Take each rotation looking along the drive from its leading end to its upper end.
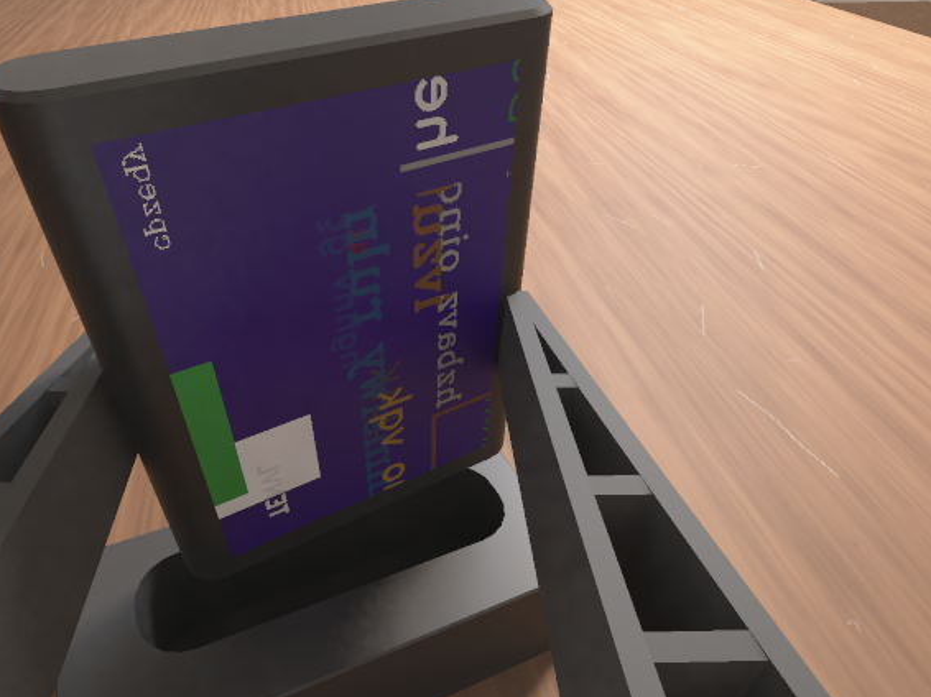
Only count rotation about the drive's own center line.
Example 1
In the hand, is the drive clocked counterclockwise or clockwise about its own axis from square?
Clockwise
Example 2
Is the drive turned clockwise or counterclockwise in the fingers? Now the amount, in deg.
27° clockwise
